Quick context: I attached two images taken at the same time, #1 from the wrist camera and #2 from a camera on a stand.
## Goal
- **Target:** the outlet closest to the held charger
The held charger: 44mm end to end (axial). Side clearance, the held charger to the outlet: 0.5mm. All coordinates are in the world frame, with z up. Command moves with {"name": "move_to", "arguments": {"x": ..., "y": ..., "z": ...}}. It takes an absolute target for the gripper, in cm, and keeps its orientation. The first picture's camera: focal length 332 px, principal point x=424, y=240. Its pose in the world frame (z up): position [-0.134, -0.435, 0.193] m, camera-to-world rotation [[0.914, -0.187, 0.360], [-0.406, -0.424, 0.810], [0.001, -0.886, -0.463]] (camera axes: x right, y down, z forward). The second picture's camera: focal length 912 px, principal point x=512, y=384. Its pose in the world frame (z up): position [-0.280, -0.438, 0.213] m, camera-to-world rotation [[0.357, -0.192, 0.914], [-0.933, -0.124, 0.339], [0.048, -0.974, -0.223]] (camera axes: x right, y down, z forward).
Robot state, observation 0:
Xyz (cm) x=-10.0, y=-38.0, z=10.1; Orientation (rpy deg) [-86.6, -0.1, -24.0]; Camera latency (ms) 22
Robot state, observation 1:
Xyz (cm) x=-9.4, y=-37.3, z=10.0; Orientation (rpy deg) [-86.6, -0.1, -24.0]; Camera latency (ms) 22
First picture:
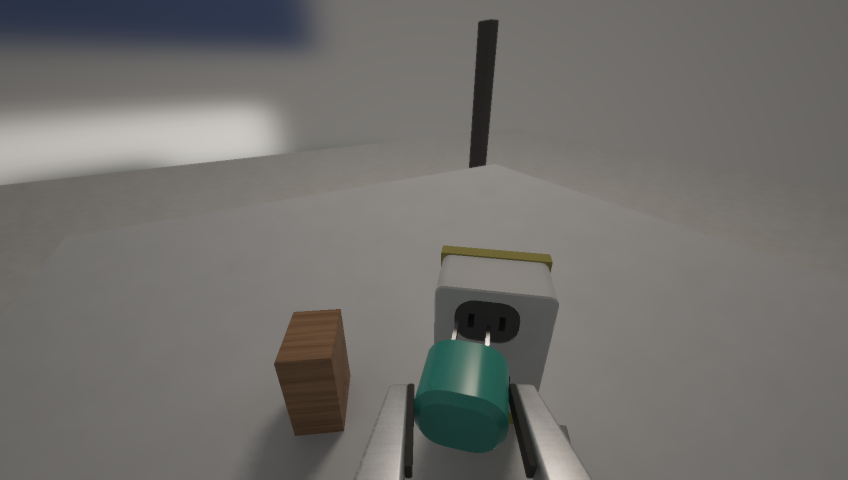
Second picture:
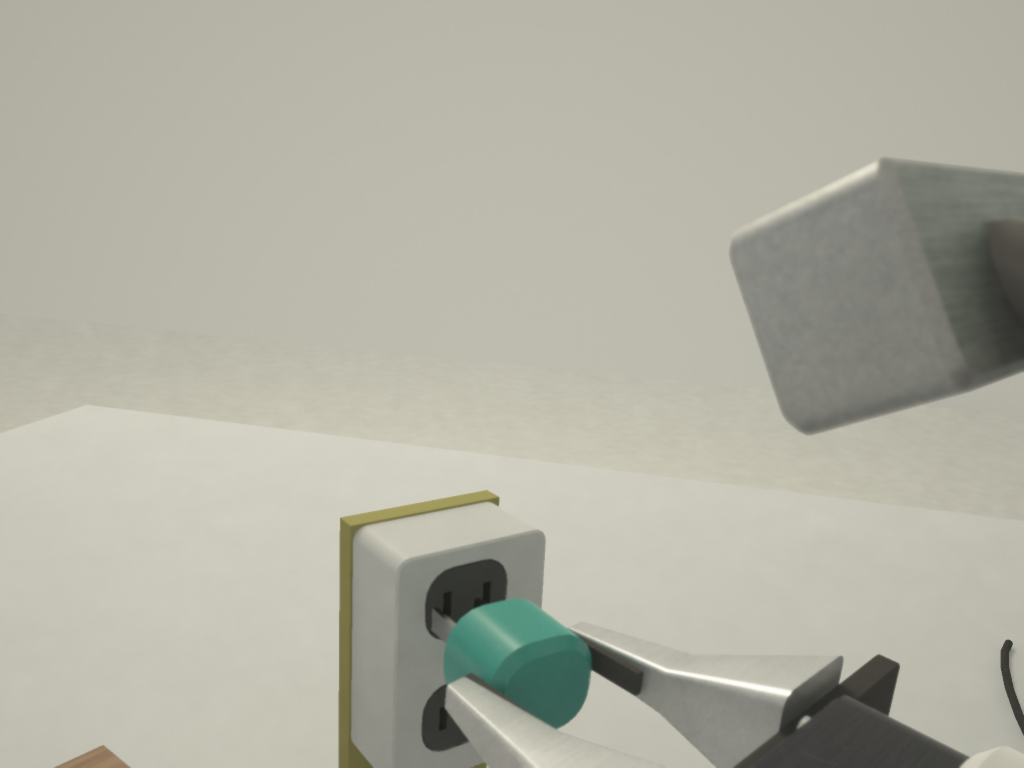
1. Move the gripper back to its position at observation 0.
{"name": "move_to", "arguments": {"x": -10.0, "y": -38.0, "z": 10.1}}
